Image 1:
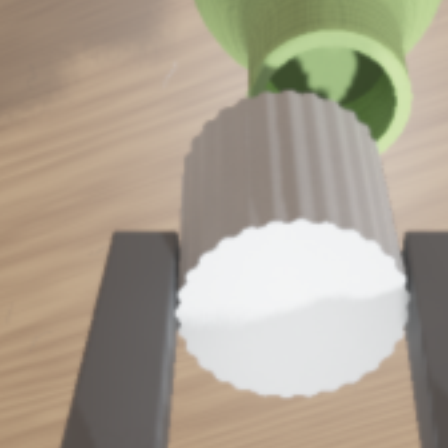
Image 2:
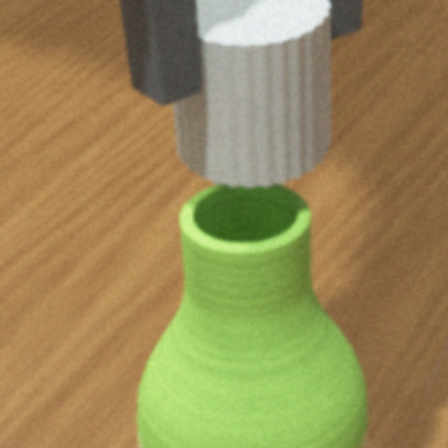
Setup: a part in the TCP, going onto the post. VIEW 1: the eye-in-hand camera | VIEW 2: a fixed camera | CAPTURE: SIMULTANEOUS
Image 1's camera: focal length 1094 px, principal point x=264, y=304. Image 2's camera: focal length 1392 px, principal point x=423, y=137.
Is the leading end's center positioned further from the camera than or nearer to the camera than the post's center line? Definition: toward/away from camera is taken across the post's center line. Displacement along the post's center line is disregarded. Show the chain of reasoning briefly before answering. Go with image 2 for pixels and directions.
Image 2: leading end at x=253, y=142, post at x=245, y=213
Image 1: leading end at x=282, y=179, post at x=329, y=106
Let g be the gap along the axis, d the offset away from image 2's camera, and s the offset to the right in image 2
s ≈ 1.9 mm
In image 2 it looks 12.5 mm out along the axis: 0.83 g + 0.56 d = 12.5
In image 1 it looks -7.1 mm across the axis (right is positive): -0.69 d - 0.73 s = -7.1
Solving: g = 9.5 mm, d = 8.3 mm
Answer: further
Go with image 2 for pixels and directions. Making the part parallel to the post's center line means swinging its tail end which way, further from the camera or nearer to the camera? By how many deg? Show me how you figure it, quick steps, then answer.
Leading end at x=253, y=142
20 mm back along its center line: x=250, y=46
If it were straight, that would be at x=250, y=43
The difference has a component of 2.9 px nearer to the camera
At about 2.65 px/mm, that's 2.9 / 2.65 = 1.1 mm
Its tail end leans asin(1.1 / 20) = 3° that way, so its leading end points further from the camera
Answer: further, 3°
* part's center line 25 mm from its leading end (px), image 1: x=292, y=297
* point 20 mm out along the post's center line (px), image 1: x=336, y=193
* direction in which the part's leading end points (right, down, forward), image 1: [-0.03, -0.65, 0.76]
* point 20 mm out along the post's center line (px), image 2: x=241, y=115
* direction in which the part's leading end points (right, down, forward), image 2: [-0.04, 0.83, 0.56]
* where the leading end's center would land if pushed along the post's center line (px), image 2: x=255, y=187
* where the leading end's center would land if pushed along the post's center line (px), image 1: x=281, y=139
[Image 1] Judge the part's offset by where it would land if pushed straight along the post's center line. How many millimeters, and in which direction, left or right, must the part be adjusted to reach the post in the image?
6.9 mm, right
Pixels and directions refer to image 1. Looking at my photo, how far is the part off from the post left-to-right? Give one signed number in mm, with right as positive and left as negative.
-6.9 mm
